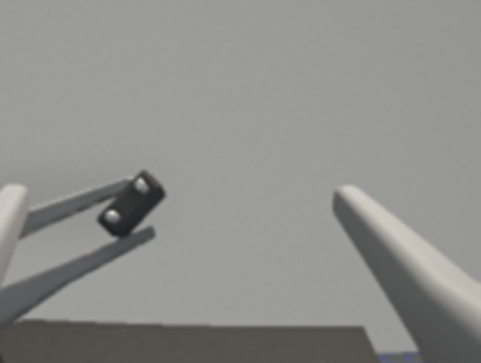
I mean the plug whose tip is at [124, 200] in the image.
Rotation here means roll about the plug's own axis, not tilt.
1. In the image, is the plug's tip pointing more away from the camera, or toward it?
Toward
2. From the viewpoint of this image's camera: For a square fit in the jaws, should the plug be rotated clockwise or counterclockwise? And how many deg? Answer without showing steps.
23° clockwise
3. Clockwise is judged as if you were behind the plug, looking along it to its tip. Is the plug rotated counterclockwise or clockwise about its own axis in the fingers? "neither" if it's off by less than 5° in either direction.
Clockwise
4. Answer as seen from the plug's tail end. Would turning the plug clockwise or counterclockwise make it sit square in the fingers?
Counterclockwise
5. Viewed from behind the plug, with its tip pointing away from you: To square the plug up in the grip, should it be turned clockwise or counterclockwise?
Counterclockwise
